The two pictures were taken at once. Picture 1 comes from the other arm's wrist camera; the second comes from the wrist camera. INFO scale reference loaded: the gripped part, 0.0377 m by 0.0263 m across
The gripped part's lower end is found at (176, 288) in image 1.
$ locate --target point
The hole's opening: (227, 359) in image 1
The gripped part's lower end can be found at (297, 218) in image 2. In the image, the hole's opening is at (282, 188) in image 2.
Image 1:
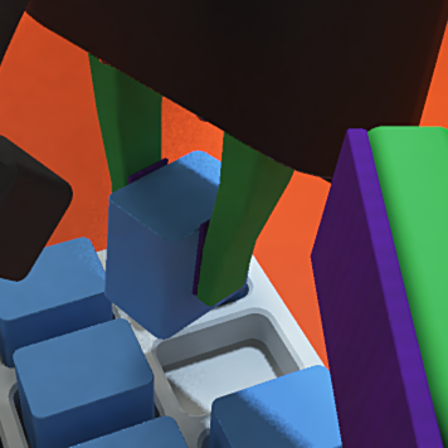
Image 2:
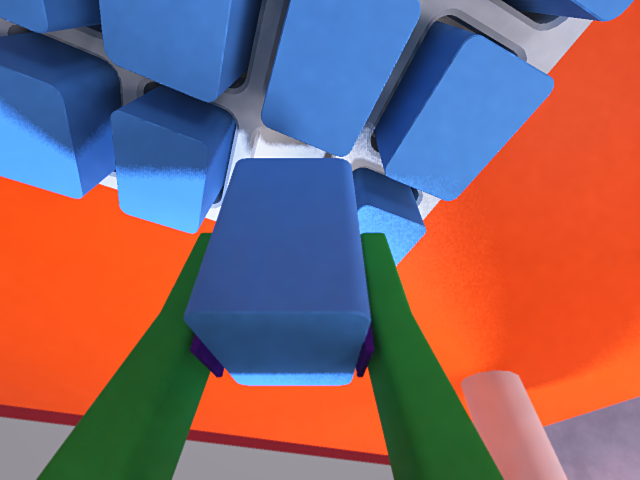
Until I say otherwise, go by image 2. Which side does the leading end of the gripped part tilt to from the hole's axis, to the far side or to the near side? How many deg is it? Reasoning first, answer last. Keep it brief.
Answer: If it were straight, the gripped part would be seen about 38° from end-on
It's seen about 45° from end-on
Its rear end leans 45 - 38 = 7° to the far side, so its leading end points to the near side
=> Near side, 7 degrees
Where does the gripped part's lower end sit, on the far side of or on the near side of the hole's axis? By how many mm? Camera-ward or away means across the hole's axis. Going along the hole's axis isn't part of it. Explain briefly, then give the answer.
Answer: Image 2: leading end at (297, 218), hole at (282, 188)
Image 1: leading end at (176, 288), hole at (227, 359)
Let g be the gap along the axis, d the offset away from image 2's camera, and s the offset to the right in image 2
s ≈ 6.8 mm
In image 2 it looks 6.6 mm out along the axis: 0.55 g + 0.84 d - 0.04 s = 6.6
In image 1 it looks -17.0 mm across the axis (right is positive): 0.8 d - 0.61 s = -17.0
Solving: g = 37.0 mm, d = -16.1 mm
=> Near side, 16.1 mm
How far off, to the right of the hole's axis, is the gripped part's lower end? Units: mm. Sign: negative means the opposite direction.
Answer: 6.8
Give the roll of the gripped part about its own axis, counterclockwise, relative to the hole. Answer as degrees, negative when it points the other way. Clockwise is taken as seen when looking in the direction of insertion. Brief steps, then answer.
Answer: Across its leading end, its midline runs from (248, 218) to (346, 218)
Matched to the hole, that would run from (248, 205) to (342, 231)
So it's rolled about 22° counterclockwise
=> 22
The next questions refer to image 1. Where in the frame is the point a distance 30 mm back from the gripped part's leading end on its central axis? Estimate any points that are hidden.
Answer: (184, 210)
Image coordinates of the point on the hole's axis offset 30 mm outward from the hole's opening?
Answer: (232, 300)
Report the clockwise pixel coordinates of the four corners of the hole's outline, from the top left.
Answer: (150, 342), (263, 307), (307, 376), (186, 417)
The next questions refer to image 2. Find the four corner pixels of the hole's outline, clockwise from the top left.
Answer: (258, 124), (338, 158), (300, 235), (235, 214)
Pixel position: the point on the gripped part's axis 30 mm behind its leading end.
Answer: (289, 326)
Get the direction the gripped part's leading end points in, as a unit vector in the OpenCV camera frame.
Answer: [0.00, -0.76, 0.65]
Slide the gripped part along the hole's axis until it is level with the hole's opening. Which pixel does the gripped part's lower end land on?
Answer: (307, 156)
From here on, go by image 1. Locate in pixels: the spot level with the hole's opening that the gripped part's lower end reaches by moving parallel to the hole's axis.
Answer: (173, 364)
